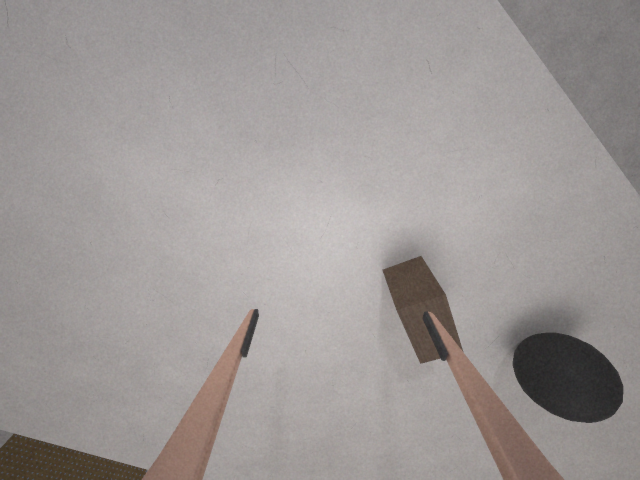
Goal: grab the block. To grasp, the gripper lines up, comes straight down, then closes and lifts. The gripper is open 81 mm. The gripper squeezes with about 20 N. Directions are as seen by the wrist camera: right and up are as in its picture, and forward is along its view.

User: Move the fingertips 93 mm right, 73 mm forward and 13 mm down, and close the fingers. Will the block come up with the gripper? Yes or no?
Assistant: No

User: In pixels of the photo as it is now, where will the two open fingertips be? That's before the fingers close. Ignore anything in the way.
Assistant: [399, 301] and [503, 303]

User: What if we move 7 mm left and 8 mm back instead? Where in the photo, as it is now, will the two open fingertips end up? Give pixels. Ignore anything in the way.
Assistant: [240, 316] and [415, 319]

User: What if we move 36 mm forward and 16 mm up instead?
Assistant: [272, 271] and [399, 272]

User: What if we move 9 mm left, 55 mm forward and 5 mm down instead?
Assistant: [265, 296] and [379, 298]

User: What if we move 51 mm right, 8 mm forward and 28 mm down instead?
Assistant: [359, 360] and [514, 363]

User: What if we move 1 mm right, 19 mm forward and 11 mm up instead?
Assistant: [269, 283] and [411, 285]

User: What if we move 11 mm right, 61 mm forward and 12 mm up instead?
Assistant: [294, 272] and [404, 274]

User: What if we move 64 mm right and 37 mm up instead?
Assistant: [387, 236] and [552, 239]

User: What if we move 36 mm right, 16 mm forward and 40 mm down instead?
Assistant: [330, 375] and [475, 377]
